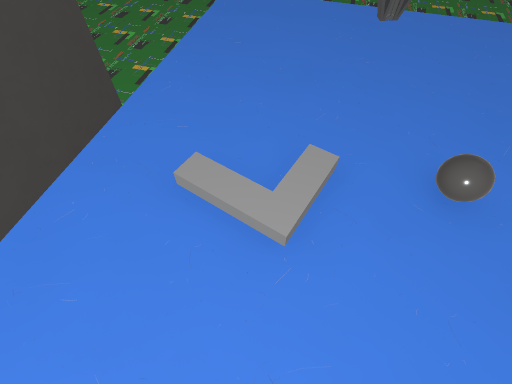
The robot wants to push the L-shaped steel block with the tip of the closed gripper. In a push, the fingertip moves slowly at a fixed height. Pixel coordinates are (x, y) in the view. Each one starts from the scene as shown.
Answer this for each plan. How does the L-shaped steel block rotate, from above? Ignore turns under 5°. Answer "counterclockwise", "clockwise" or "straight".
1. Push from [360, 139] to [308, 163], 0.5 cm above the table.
straight
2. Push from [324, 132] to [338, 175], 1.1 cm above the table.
clockwise
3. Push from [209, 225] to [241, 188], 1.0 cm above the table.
clockwise
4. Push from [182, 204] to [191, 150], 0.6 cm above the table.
clockwise
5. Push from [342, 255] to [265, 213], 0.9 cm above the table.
clockwise
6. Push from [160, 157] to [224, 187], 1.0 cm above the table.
counterclockwise
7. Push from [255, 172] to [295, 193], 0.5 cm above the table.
clockwise
